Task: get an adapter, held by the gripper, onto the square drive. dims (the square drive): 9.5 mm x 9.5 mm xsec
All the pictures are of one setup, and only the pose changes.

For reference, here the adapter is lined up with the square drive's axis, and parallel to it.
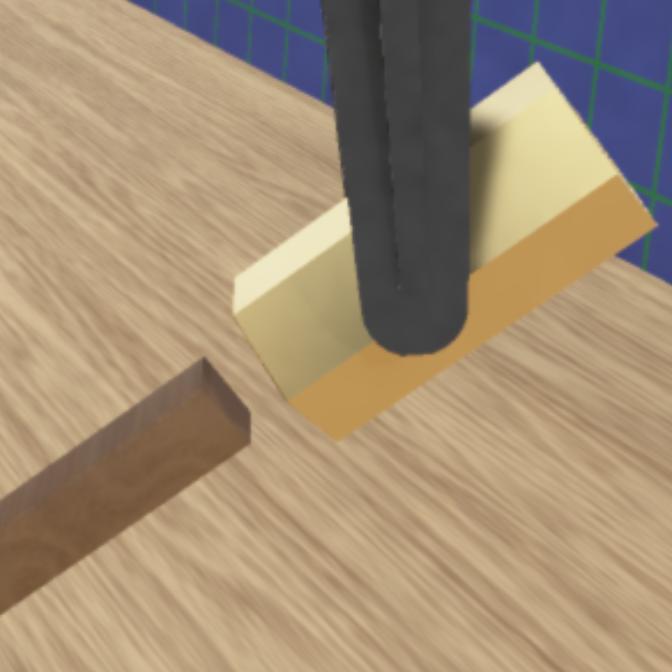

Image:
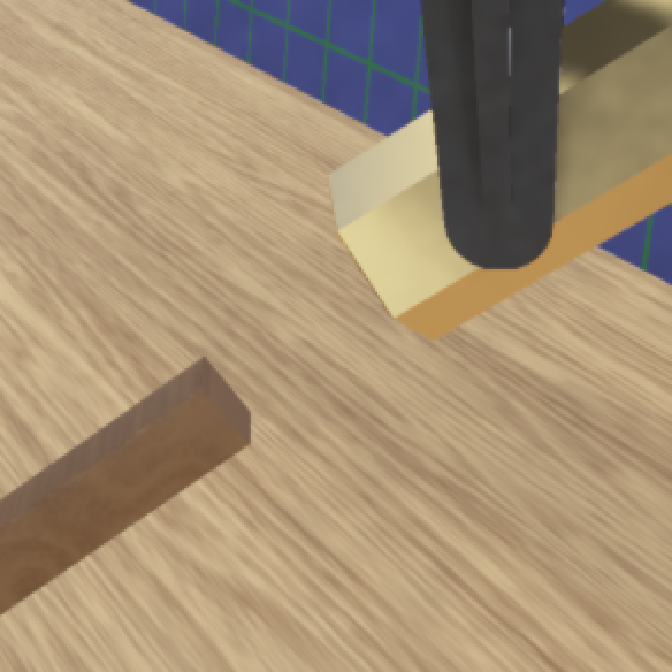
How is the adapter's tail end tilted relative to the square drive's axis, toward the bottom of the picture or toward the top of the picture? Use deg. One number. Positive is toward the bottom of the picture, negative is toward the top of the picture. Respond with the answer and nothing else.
4
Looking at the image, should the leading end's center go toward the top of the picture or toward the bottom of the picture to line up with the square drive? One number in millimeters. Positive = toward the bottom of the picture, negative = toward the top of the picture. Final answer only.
3.4
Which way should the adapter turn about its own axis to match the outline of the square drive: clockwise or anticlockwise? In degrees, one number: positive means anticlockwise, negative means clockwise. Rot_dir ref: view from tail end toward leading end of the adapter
-14

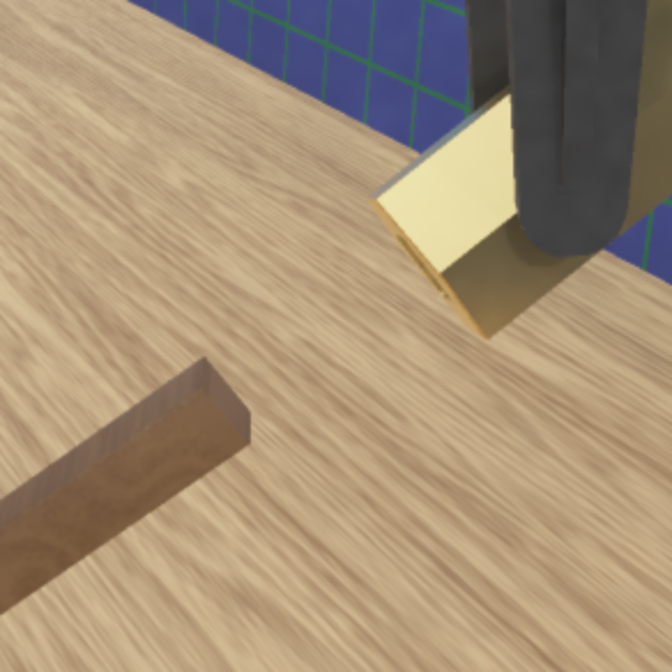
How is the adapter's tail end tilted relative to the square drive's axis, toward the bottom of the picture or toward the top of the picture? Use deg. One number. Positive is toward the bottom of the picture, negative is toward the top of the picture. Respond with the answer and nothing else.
-4
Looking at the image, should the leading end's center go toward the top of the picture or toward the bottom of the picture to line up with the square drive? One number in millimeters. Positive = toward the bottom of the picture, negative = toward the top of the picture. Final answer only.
-0.5
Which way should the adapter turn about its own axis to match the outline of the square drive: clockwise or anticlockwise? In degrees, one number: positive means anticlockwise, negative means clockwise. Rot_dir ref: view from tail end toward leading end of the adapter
13

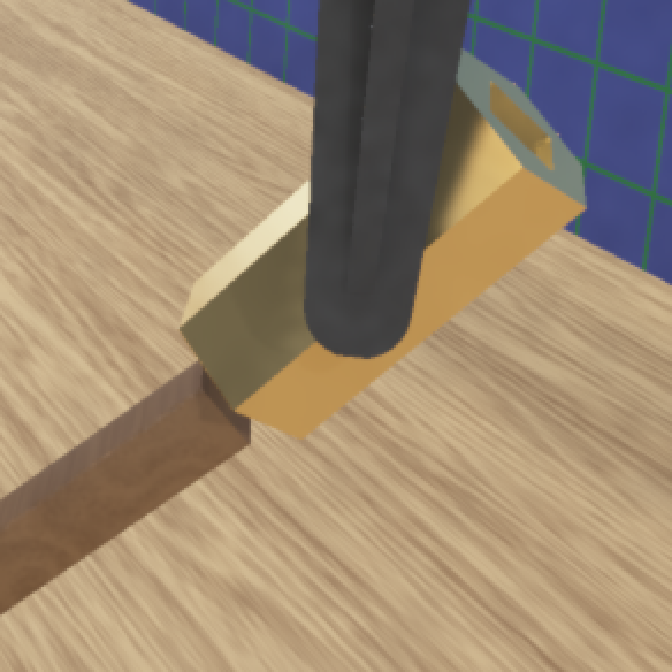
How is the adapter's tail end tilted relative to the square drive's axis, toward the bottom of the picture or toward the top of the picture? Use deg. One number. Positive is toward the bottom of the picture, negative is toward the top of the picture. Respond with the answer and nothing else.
-5
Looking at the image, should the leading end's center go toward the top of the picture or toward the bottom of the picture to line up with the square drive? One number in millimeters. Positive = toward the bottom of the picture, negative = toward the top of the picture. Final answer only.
2.5
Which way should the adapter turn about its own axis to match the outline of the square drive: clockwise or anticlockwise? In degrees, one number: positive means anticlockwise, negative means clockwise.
0
